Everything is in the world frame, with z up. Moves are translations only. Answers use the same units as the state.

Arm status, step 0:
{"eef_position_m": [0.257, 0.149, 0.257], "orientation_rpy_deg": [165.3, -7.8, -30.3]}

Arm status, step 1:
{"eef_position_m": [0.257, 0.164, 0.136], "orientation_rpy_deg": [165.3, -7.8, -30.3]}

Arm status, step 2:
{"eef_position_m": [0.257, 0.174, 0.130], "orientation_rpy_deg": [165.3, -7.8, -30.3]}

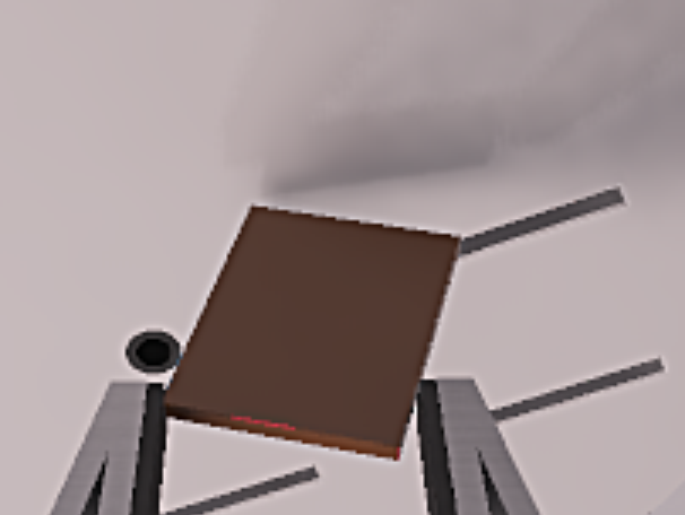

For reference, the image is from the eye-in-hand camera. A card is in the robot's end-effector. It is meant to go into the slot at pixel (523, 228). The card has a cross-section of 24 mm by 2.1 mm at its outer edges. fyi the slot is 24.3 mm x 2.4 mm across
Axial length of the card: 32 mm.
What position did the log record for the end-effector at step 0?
[0.257, 0.149, 0.257]
